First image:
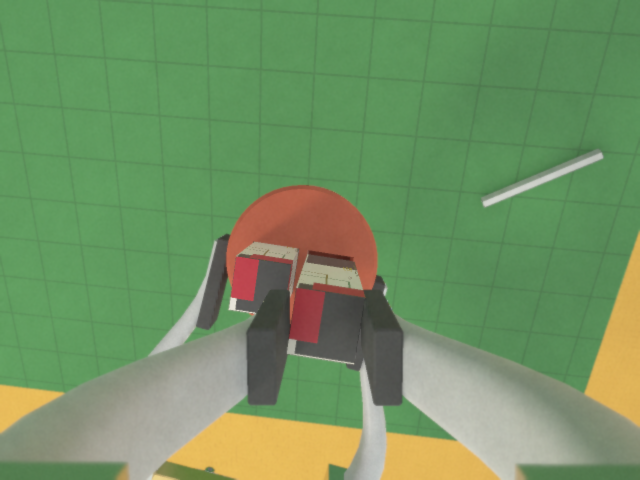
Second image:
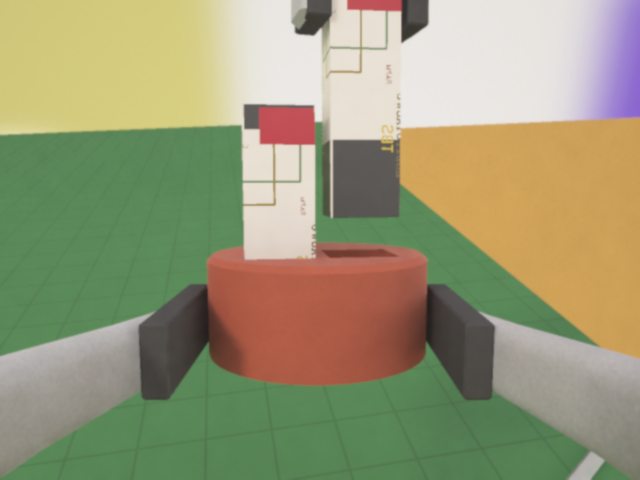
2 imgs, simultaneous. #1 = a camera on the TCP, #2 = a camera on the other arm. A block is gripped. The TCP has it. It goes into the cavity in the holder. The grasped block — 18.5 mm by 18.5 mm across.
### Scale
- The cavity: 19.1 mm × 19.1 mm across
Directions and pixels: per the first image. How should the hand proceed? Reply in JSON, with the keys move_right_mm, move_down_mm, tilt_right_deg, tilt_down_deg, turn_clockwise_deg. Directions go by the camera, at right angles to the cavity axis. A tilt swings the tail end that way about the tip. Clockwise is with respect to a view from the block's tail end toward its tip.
{"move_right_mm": -0.1, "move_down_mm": 0.1, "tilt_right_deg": 0, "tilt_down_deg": 0, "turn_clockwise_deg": 0}
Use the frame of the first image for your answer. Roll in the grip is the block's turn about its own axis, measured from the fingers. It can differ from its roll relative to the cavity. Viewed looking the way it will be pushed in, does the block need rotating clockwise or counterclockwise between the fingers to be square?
counterclockwise
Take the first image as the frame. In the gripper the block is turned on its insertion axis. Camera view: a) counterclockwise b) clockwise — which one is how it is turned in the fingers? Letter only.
b
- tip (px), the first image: (327, 281)
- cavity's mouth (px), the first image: (327, 276)
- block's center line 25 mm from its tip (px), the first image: (326, 295)
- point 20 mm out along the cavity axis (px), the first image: (326, 286)
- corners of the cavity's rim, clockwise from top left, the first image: (307, 250), (353, 257), (346, 302), (300, 295)
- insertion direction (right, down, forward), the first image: [0.02, -0.11, 0.99]
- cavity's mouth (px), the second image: (358, 253)
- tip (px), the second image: (358, 216)
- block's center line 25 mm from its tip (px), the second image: (358, 126)
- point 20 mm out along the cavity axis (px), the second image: (358, 182)
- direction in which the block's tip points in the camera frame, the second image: [0.01, 1.00, 0.09]
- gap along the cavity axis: 10.6 mm
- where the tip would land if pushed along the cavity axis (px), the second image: (358, 253)
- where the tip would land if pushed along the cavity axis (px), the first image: (327, 276)
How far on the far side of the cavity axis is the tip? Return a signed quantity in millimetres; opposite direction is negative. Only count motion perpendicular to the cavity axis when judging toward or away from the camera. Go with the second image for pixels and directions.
+0.2
